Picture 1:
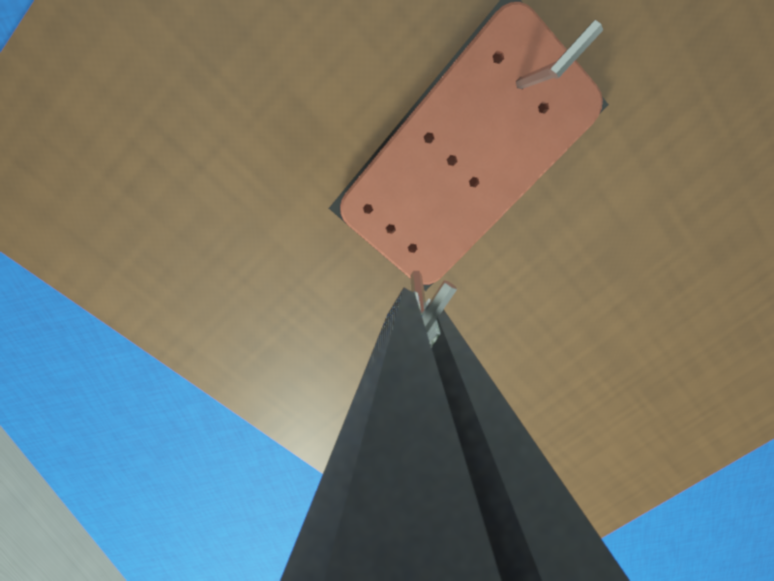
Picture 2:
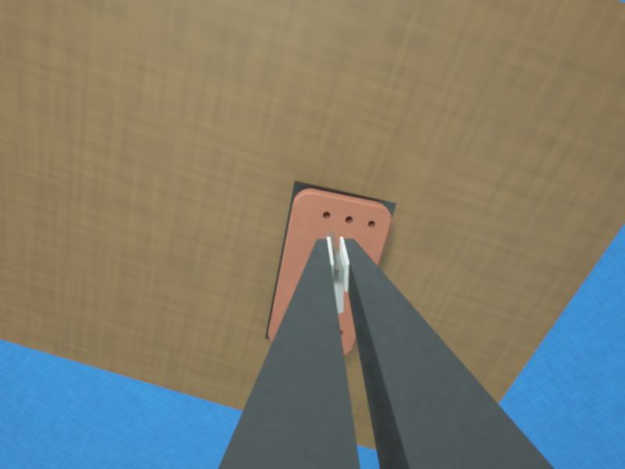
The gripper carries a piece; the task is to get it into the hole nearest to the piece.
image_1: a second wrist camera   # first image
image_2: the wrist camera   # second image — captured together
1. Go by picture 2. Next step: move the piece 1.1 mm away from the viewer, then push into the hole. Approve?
No. Swing the piece's tail end 2° away from the viewer, pivoting on its leading end. Twist it 12° clockwise, as seen from its tail end. Then make that move, and push it straight in.
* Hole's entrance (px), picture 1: (412, 248)
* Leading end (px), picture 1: (416, 274)
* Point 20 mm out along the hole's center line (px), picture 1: (416, 262)
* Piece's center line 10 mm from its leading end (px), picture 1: (417, 286)
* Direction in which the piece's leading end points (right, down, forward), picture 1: [0.03, -0.39, 0.92]
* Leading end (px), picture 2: (330, 234)
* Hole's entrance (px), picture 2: (326, 215)
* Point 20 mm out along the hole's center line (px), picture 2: (328, 228)
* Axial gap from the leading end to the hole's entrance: 31.1 mm
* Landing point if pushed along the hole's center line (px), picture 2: (326, 213)
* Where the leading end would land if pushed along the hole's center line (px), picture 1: (410, 250)
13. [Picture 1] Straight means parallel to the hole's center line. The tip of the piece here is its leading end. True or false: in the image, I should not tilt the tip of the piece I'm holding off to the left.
False
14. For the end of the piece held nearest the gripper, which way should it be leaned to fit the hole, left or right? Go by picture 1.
right
